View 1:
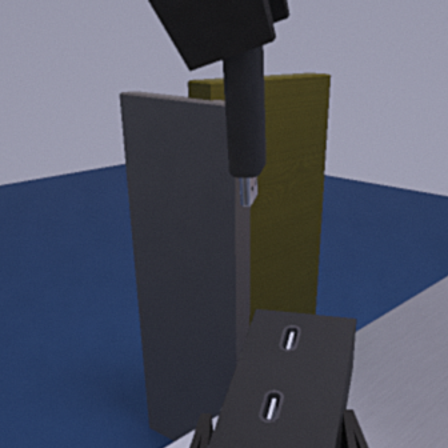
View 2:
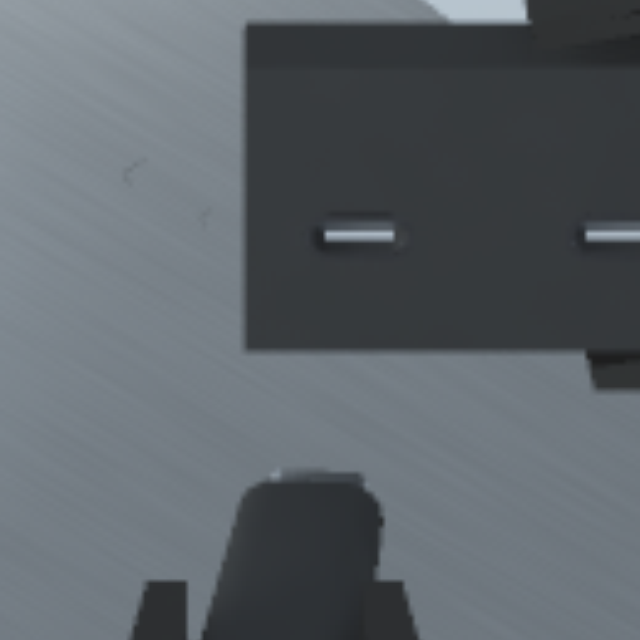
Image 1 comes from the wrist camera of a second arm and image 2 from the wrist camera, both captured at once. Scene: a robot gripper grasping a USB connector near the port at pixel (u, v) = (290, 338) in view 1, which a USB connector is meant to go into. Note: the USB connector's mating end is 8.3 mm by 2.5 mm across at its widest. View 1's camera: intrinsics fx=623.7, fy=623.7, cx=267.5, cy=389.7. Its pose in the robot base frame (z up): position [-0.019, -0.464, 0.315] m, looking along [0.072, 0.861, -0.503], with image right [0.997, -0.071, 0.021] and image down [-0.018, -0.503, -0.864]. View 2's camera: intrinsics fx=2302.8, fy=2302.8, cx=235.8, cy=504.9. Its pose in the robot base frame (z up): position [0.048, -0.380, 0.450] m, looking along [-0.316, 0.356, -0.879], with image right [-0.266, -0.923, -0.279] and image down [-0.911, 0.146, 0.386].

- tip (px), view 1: (249, 199)
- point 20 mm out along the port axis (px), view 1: (288, 274)
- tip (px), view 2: (318, 483)
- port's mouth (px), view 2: (358, 236)
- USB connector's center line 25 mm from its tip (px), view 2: (289, 620)
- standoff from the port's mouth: 36.5 mm
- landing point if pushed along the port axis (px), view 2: (311, 333)
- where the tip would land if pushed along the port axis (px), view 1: (257, 324)
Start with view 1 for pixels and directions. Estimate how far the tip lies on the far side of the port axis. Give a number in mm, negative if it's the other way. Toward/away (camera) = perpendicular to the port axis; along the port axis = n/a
+6.5
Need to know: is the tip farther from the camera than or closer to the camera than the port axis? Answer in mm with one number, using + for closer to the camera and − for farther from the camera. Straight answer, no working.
-6.5
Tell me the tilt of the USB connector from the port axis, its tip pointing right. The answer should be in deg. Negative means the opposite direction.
-1.3
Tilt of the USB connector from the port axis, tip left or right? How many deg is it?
left, 1.3°
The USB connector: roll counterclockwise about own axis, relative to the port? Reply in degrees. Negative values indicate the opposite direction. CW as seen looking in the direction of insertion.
+0.1
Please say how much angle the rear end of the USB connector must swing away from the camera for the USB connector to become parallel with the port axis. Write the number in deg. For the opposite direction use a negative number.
-5.7
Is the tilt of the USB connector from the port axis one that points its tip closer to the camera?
yes
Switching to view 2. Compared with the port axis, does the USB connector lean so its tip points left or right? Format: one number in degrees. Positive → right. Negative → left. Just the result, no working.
+5.9
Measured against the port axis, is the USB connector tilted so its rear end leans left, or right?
left
